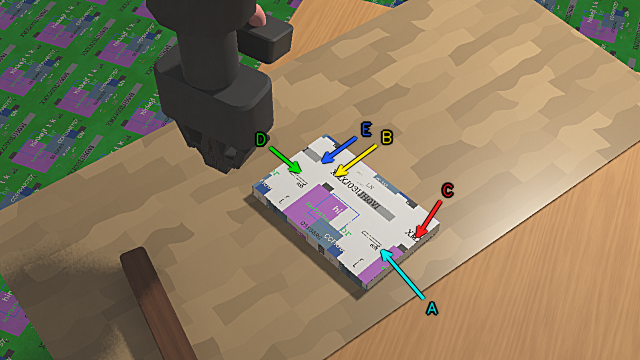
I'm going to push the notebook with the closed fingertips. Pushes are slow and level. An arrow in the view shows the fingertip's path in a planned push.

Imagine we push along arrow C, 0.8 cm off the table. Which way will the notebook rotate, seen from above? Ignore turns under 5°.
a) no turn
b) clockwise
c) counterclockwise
b
